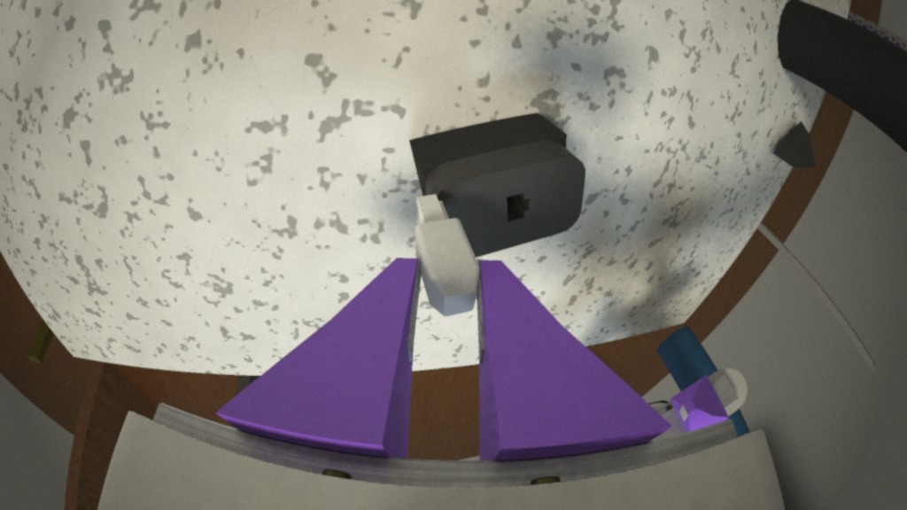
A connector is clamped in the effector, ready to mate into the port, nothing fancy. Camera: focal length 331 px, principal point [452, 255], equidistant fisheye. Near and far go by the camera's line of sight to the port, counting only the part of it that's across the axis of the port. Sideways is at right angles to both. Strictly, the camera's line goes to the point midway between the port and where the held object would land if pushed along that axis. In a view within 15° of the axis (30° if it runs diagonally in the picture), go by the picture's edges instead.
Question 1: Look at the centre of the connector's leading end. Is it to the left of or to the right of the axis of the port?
left

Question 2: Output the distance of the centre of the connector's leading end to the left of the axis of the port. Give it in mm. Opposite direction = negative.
29.6

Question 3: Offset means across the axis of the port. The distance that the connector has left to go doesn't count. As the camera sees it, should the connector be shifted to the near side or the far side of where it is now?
the far side

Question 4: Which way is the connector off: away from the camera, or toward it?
toward

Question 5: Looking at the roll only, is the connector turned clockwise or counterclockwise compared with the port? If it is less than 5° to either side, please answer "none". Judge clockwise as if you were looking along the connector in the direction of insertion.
clockwise

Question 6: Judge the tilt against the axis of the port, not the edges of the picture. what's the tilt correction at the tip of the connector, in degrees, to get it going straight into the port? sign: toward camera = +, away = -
-8.2°

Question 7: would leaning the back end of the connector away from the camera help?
no

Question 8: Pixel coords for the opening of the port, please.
[515, 207]

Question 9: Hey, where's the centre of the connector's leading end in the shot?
[426, 207]

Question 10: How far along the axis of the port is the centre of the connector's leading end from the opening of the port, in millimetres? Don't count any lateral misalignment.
3.1 mm

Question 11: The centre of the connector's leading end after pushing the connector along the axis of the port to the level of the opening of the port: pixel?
[424, 203]

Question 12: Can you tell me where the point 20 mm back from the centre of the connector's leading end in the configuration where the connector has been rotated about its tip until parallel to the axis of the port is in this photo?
[438, 243]

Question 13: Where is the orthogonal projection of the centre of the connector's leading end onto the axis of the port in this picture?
[518, 212]
